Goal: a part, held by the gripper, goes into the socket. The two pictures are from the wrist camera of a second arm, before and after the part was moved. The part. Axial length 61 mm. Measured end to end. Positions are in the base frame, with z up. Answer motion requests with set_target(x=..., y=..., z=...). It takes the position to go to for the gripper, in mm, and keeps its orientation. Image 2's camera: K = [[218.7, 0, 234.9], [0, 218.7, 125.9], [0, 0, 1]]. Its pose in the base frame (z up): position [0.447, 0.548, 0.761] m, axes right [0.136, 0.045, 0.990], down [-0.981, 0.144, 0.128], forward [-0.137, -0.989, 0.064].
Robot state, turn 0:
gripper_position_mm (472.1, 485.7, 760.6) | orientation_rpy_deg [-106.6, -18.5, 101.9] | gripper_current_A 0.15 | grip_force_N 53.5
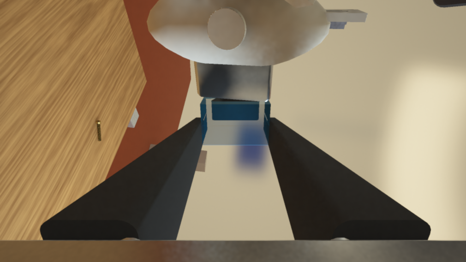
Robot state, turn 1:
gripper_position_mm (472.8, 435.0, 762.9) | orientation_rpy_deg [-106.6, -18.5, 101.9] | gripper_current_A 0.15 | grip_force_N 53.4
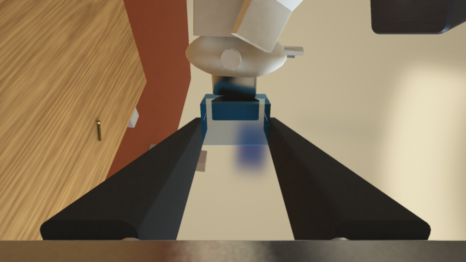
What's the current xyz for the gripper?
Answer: (472.8, 435.0, 762.9)
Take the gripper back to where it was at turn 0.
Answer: set_target(x=472.1, y=485.7, z=760.6)
